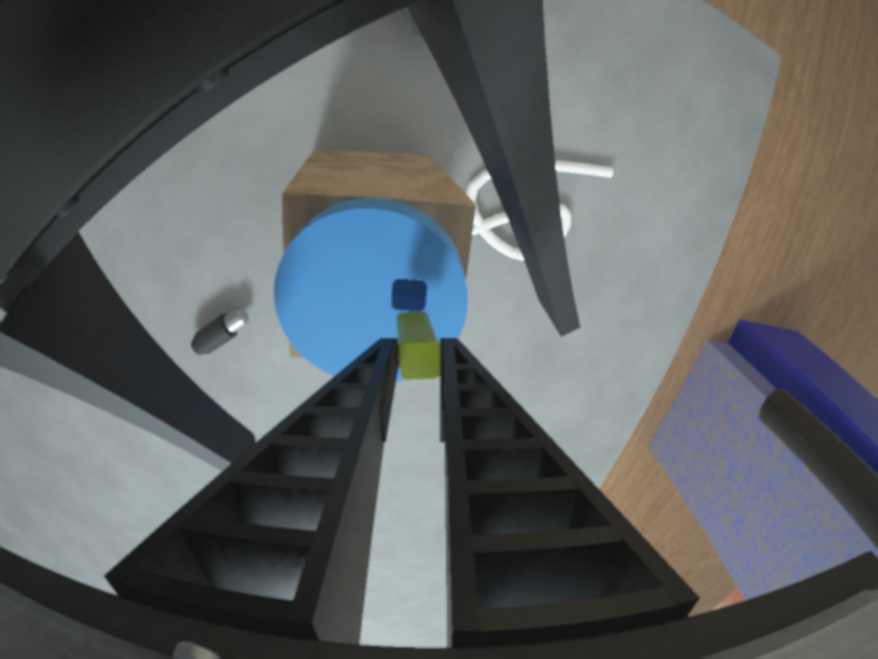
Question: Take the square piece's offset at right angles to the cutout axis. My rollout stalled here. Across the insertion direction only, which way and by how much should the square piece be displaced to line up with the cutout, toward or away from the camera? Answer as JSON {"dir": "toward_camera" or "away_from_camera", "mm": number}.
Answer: {"dir": "toward_camera", "mm": 6.3}
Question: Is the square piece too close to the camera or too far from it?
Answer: Too far
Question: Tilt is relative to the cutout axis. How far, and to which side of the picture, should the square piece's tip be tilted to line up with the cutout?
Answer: 4° to the right
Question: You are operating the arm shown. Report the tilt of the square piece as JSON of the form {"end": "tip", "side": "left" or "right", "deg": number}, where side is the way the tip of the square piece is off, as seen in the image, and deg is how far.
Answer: {"end": "tip", "side": "left", "deg": 4}
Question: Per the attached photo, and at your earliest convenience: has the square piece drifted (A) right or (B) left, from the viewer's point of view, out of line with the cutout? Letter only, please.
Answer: A
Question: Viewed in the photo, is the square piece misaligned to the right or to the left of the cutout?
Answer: Right
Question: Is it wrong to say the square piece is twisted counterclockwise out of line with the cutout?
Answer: No
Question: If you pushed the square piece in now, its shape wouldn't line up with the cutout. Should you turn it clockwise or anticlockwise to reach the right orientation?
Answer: Turn it clockwise.
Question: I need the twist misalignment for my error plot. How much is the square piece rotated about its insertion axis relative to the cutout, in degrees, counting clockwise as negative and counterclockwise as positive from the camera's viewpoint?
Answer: 5°
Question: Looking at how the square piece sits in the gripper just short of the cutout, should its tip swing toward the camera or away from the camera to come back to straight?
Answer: Its tip should swing 15° toward the camera.
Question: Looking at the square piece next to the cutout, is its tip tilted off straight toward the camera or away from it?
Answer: Its tip is tilted off away from the camera.
